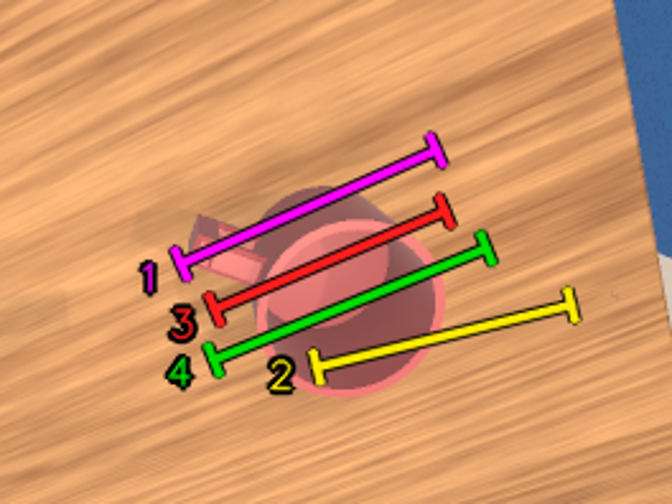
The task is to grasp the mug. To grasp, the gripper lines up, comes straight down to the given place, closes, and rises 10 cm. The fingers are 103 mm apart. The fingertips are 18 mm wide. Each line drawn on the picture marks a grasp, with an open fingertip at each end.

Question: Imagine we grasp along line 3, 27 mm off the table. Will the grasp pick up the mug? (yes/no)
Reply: yes
